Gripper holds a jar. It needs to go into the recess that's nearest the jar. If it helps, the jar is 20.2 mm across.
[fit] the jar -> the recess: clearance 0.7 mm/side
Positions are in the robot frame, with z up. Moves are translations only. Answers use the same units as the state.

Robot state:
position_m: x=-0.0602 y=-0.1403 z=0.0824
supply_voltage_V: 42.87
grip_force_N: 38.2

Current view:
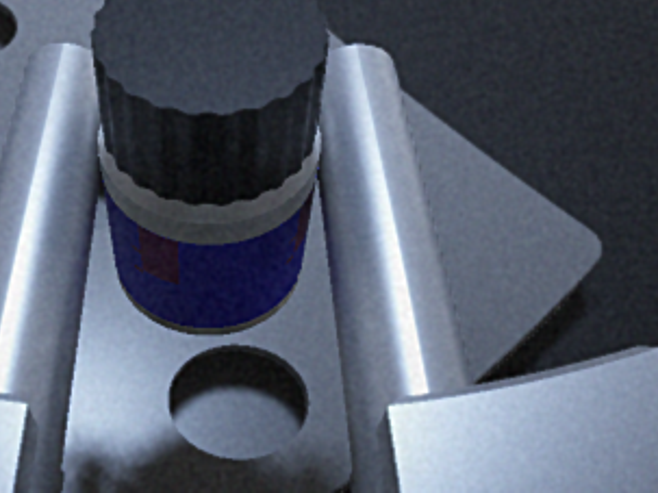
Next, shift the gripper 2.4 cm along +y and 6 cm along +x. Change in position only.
x=0.0600 y=0.0240 z=0.0000
